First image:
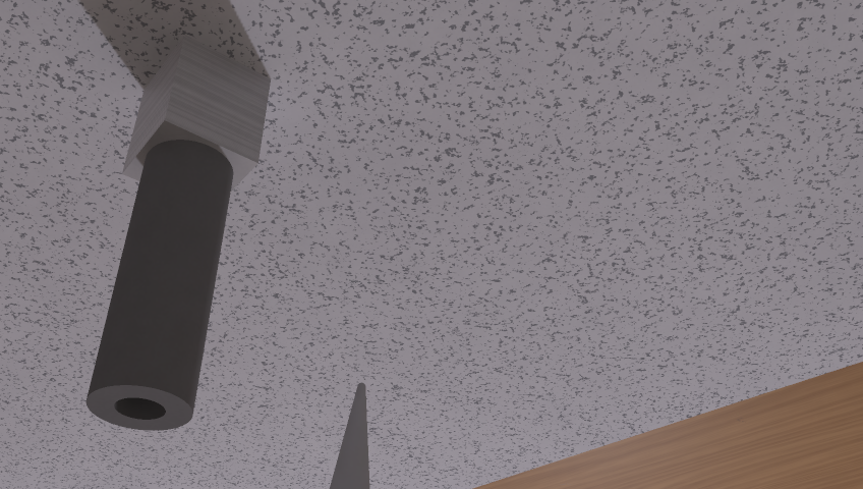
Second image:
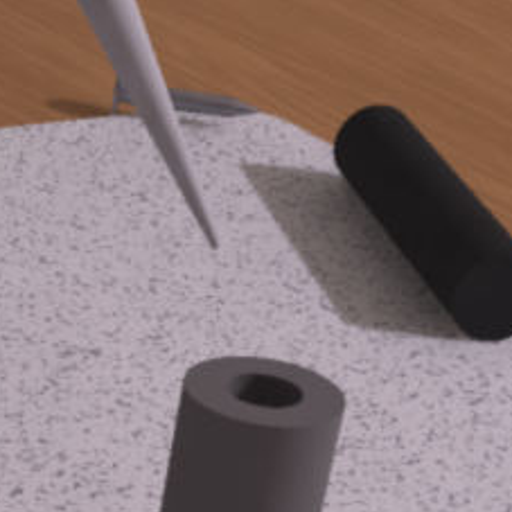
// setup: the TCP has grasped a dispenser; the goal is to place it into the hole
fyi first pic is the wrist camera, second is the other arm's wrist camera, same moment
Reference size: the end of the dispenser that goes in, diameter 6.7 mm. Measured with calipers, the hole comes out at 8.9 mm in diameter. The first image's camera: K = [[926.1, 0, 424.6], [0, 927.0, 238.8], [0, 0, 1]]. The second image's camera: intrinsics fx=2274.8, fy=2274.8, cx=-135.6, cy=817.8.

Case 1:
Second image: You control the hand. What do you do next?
Swing the dispenser's tail end 33° to the right and 3° toward the viewer, pivoting on its tip. Shift the dispenser 9 mm to the right and 40 mm toward the viewer. Then slide it straight in.
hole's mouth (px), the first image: (140, 408)
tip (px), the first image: (361, 386)
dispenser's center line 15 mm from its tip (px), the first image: (356, 435)
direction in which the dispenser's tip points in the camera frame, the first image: [-0.01, -0.35, 0.94]
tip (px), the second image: (217, 247)
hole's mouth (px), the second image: (264, 390)
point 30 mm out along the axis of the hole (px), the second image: (317, 129)
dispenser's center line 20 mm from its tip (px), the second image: (152, 103)
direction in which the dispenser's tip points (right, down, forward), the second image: [0.46, 0.80, 0.39]
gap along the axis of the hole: 1 mm
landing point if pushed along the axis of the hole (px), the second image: (216, 251)
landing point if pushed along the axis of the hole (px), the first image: (361, 383)
